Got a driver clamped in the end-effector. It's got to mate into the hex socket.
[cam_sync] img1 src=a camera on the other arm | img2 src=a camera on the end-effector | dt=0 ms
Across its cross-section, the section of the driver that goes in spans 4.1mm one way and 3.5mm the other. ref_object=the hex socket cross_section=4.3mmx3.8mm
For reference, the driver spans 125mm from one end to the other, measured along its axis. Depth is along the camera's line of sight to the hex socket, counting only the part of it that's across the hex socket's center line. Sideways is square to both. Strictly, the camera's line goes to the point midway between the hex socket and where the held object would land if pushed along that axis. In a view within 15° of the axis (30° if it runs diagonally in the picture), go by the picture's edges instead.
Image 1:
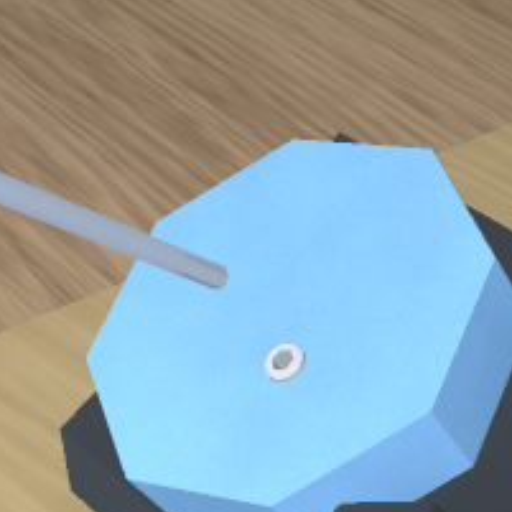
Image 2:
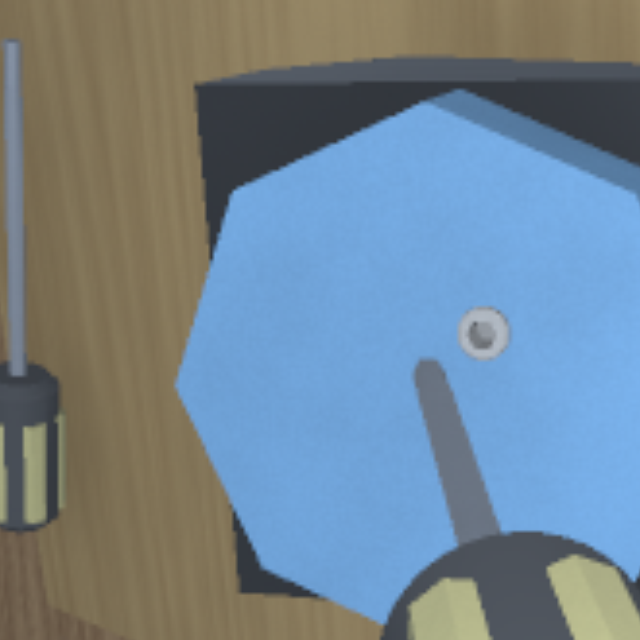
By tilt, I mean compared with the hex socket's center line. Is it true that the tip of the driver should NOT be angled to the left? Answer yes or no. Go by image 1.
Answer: no
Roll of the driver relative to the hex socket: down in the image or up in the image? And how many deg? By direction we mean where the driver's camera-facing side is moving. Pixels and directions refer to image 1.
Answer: Unclear from this view: probably between 9° up and 22° down. I'd look again from closer, or from another side.
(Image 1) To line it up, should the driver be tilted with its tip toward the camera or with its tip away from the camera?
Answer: Tilt it 3° with its tip toward the camera.
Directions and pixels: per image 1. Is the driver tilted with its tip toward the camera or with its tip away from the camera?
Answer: It's tilted 3° with its tip away from the camera.
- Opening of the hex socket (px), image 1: (282, 359)
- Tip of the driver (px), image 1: (220, 278)
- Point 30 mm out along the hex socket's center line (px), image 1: (193, 258)
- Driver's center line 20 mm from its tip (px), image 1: (126, 239)
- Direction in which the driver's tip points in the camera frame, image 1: [0.52, 0.19, 0.83]
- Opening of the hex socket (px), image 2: (481, 335)
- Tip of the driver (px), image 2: (428, 372)
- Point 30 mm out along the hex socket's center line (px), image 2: (422, 392)
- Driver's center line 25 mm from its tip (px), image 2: (446, 430)
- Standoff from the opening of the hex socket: 23.8 mm
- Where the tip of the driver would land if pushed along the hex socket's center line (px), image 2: (475, 329)
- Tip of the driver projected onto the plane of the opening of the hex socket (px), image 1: (288, 357)
